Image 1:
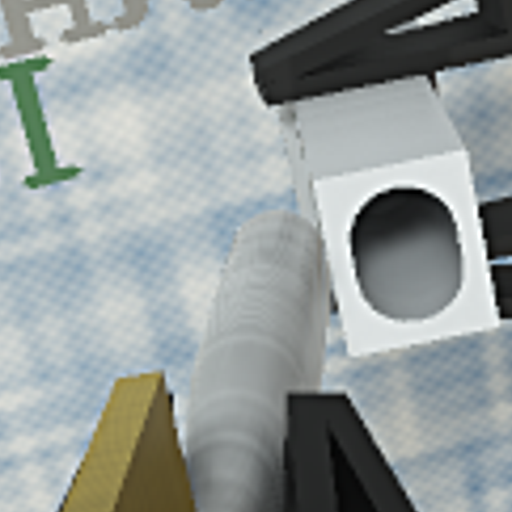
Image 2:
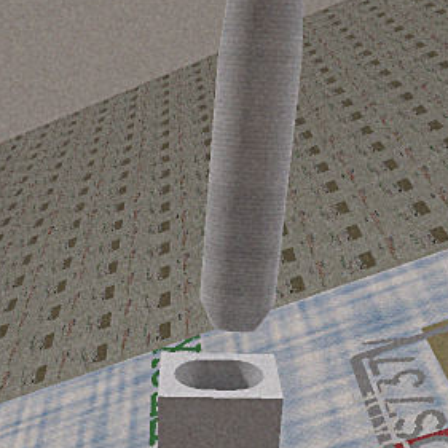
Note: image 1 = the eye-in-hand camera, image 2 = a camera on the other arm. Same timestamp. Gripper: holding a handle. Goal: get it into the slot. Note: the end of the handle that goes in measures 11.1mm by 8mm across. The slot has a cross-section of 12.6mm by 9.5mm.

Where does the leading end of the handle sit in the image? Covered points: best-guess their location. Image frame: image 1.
[284, 260]

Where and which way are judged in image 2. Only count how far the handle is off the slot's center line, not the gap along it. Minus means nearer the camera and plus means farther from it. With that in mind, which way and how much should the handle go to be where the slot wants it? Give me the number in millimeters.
-10.7 mm

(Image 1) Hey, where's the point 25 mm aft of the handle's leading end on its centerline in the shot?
[265, 348]

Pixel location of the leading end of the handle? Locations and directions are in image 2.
[234, 326]

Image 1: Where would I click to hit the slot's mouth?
[407, 254]

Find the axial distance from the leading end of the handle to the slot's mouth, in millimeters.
2.6

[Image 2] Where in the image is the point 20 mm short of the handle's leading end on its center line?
[247, 191]

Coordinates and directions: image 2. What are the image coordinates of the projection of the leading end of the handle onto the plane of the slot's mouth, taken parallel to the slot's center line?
[234, 342]

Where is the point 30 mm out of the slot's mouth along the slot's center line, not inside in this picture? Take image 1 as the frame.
[450, 371]

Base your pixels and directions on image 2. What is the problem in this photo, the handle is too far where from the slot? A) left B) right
B

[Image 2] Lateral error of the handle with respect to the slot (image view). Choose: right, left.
Right

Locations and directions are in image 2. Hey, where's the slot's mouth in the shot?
[218, 374]

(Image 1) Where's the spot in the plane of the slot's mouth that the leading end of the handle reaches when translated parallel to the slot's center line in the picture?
[282, 251]

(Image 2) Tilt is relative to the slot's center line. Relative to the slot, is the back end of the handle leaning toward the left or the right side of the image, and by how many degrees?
Toward the right side, 2 degrees

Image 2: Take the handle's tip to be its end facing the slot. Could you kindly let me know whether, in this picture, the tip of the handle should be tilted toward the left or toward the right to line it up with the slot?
The tip should be tilted toward the right.

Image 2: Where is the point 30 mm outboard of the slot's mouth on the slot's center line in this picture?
[227, 158]

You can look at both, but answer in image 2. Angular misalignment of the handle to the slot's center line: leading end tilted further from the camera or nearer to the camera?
nearer

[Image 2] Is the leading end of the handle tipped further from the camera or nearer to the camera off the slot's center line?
nearer

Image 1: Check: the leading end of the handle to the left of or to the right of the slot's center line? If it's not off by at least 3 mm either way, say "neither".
left
